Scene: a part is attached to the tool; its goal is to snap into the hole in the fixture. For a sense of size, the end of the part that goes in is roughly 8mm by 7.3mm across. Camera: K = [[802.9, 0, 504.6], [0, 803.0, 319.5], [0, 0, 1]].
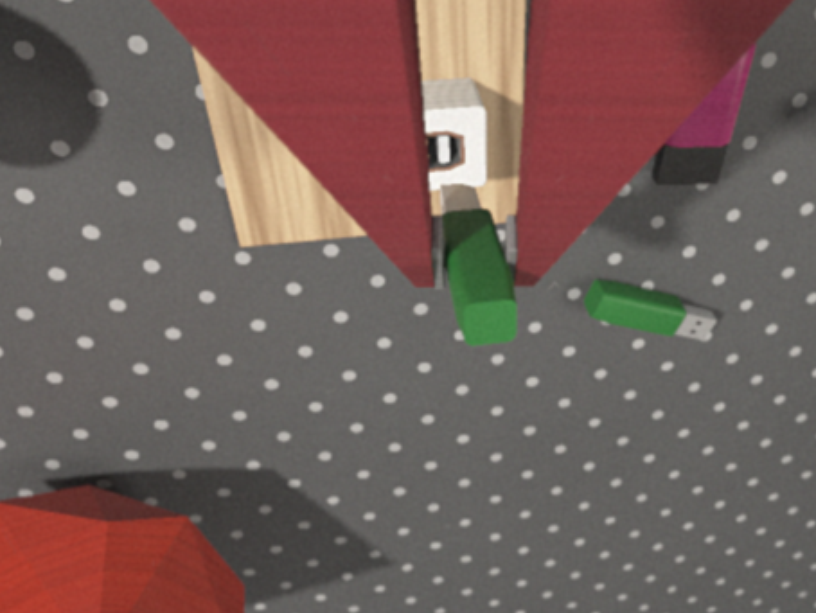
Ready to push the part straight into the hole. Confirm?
Yes. It's lined up and straight, so guide it straight in.

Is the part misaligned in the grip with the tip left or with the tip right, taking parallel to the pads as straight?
Left
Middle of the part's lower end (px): (457, 199)
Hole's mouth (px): (444, 151)
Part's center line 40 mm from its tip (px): (489, 320)
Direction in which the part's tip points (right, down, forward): [-0.18, -0.62, 0.76]
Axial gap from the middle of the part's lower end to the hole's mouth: 21.7 mm
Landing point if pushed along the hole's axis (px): (445, 151)
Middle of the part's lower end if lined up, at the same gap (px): (457, 199)
